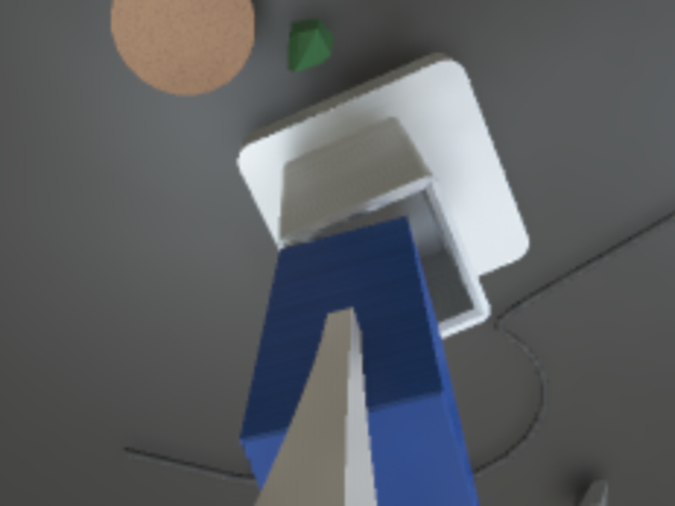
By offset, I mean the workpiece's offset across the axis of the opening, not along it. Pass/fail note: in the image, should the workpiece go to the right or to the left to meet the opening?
To the right

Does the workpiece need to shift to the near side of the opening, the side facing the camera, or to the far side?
far

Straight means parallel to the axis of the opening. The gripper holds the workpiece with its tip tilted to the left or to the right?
The tip is tilted to the right.

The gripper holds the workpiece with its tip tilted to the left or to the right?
The tip is tilted to the right.

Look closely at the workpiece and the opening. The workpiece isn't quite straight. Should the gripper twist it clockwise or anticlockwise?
anticlockwise

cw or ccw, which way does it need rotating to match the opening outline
ccw

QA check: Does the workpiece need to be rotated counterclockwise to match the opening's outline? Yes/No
Yes
